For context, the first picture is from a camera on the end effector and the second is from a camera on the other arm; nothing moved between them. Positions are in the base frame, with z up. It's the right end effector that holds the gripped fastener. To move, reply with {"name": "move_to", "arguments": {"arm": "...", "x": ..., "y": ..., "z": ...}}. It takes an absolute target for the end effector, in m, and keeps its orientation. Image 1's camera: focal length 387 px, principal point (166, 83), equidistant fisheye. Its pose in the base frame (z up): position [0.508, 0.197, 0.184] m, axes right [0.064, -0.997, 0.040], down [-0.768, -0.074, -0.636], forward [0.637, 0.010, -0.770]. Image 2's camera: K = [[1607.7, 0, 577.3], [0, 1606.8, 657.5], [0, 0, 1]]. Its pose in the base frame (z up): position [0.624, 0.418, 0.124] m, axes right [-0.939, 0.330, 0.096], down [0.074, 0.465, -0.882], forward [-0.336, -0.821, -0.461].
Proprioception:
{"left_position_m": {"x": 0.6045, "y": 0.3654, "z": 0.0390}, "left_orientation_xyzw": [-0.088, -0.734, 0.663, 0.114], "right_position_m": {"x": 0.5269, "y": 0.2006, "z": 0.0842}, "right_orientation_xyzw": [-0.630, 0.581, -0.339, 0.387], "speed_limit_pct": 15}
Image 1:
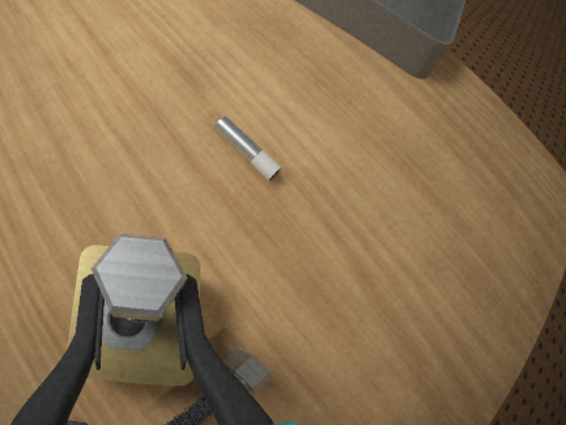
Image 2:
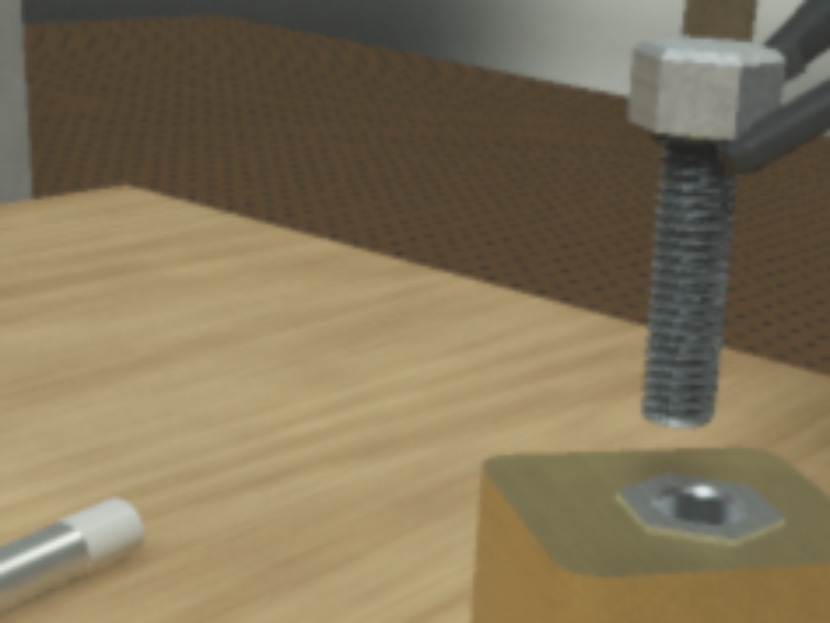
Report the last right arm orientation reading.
[-0.630, 0.581, -0.339, 0.387]

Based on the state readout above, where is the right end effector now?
{"x": 0.5269, "y": 0.2006, "z": 0.0842}
